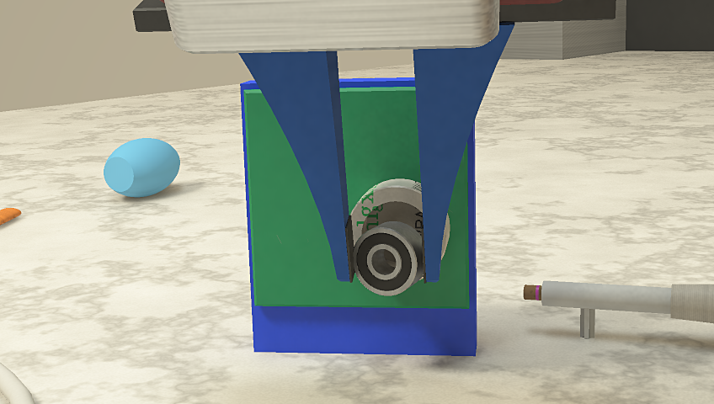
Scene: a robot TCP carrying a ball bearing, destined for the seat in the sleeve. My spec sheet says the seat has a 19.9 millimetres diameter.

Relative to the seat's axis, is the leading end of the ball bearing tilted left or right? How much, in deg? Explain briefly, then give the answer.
Leading end at (395, 254)
10 mm back along its center line: (382, 263)
If it were straight, that would be at (391, 263)
The difference has a component of 9.8 px left
At about 3.67 px/mm, that's 9.8 / 3.67 = 2.7 mm
Its rear end leans asin(2.7 / 10) = 16° that way, so its leading end points right
Answer: Right, 16°

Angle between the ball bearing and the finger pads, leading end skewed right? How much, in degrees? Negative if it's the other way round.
16

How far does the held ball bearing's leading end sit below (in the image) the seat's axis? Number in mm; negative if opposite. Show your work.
Leading end at (395, 254), seat at (396, 235)
Gap along the axis ≈ 2.7 mm
Pushed straight in, it lands at (397, 252)
Its miss has a component of 16.5 px down in the image
Scale that way ≈ 3.45 px/mm
Offset = 16.5 / 3.45 = 4.8 mm
Answer: 4.8

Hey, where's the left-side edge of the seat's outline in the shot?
(361, 234)

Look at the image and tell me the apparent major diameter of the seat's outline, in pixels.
71 px

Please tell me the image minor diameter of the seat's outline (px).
68 px

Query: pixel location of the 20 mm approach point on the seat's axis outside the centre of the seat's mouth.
(387, 252)

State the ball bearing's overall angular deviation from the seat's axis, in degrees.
16°
